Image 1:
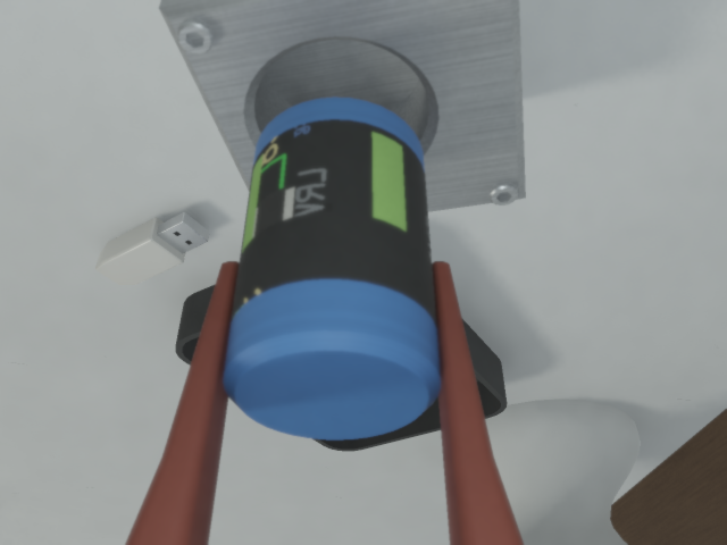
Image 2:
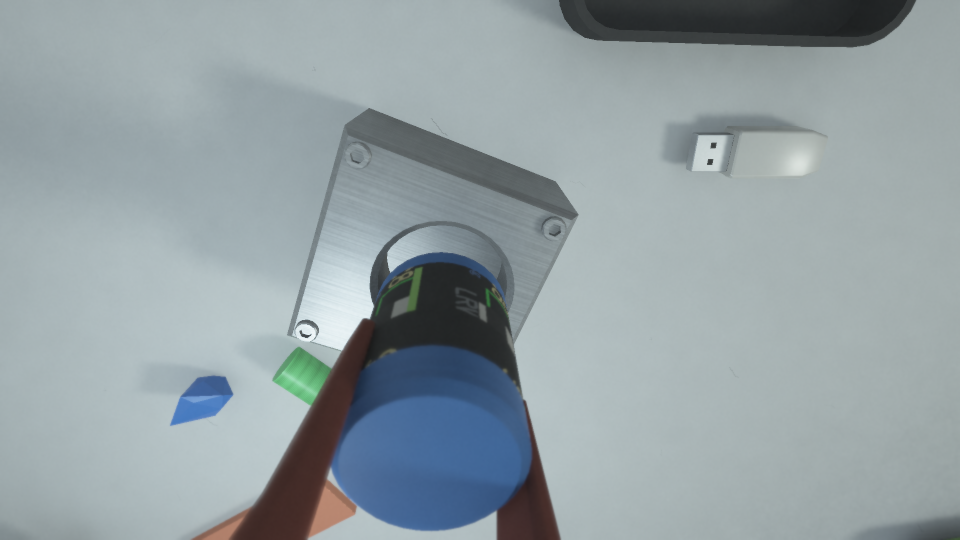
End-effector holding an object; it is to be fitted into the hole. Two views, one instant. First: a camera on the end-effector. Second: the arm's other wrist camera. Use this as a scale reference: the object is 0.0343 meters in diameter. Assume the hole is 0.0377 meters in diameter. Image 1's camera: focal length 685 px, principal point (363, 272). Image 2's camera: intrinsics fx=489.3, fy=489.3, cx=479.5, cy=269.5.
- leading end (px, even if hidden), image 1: (339, 158)
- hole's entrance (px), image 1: (341, 121)
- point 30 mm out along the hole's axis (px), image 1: (338, 227)
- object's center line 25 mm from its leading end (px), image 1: (336, 253)
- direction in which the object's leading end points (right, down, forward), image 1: [0.00, -0.80, 0.61]
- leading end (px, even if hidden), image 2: (441, 308)
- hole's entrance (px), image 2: (442, 289)
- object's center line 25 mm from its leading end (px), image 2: (438, 363)
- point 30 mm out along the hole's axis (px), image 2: (438, 348)
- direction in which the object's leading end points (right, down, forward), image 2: [-0.04, -0.42, 0.91]
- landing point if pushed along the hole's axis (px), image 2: (443, 289)
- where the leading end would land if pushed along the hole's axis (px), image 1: (340, 122)

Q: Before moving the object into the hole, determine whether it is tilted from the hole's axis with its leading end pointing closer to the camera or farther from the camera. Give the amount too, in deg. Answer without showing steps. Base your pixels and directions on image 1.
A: 0.0°
